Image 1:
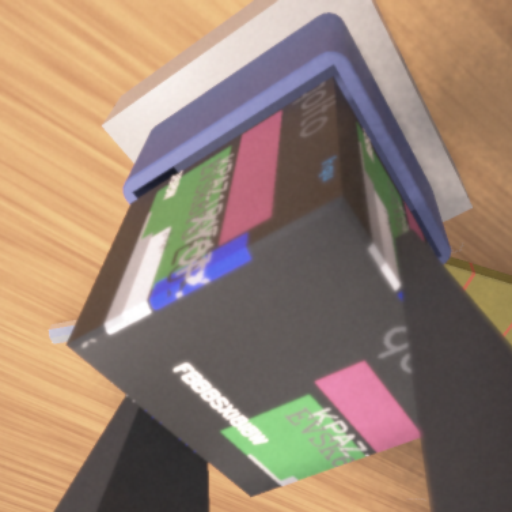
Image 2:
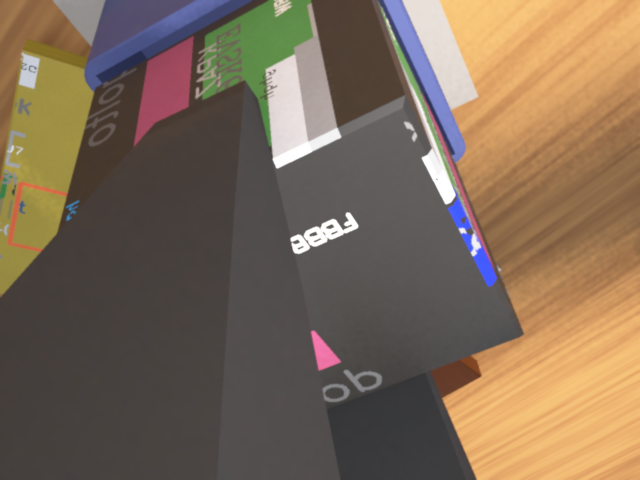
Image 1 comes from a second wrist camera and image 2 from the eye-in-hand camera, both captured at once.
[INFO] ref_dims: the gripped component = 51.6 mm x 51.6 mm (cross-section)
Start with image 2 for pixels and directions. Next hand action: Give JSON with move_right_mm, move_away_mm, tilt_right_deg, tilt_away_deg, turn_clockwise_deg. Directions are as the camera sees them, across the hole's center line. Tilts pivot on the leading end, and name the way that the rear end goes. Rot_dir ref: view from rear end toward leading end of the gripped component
{"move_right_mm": 0.2, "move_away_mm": 0.1, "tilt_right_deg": 0, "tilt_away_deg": 0, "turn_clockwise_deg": 0}
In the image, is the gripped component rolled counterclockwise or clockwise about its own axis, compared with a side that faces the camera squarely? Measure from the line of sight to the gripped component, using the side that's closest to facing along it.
counterclockwise
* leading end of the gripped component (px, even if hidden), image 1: x=292, y=233
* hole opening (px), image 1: x=293, y=225
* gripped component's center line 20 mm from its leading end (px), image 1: x=290, y=287
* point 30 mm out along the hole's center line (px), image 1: x=289, y=307
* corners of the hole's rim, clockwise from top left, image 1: x=131, y=192, x=334, y=63, x=442, y=256, x=264, y=339
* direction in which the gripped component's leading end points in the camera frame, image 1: [0.01, -0.66, 0.75]
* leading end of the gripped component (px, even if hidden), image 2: x=289, y=126
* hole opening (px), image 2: x=289, y=117
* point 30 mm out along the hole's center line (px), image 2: x=301, y=217
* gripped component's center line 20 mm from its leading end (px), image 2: x=296, y=191
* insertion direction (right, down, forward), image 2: [-0.10, -0.68, 0.72]
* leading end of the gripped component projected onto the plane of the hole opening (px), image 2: x=288, y=117
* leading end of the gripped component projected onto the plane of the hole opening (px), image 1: x=292, y=226
